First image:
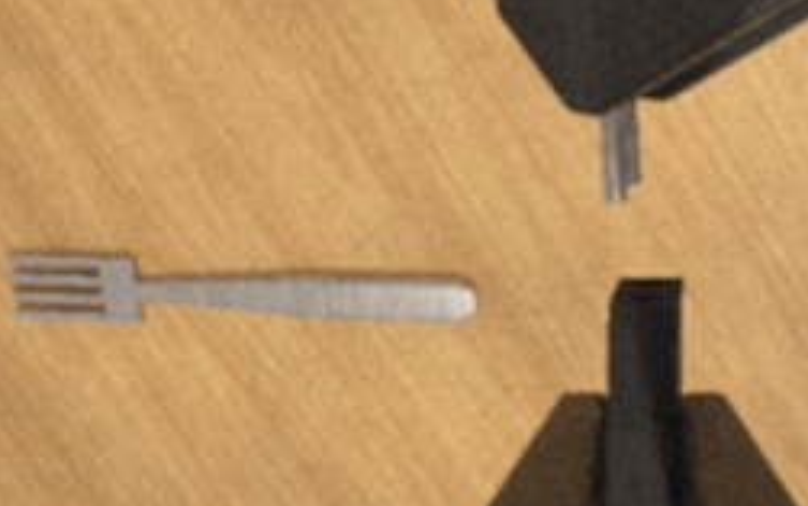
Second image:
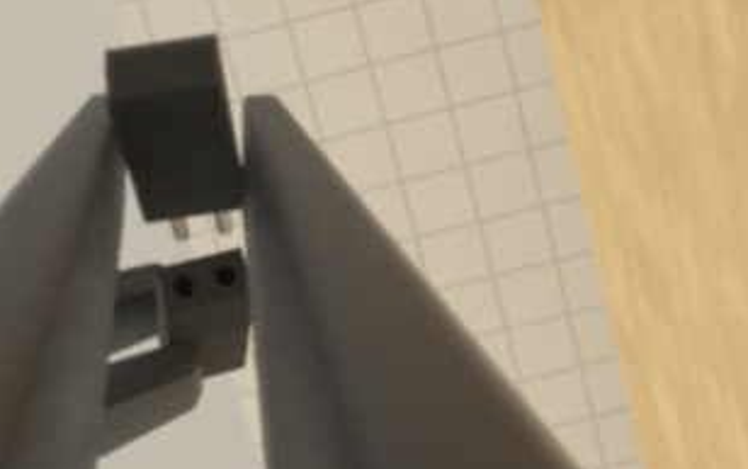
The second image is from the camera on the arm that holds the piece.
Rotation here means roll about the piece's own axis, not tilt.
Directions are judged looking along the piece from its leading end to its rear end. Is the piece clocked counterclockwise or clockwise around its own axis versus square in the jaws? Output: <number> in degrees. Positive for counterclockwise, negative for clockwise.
-5
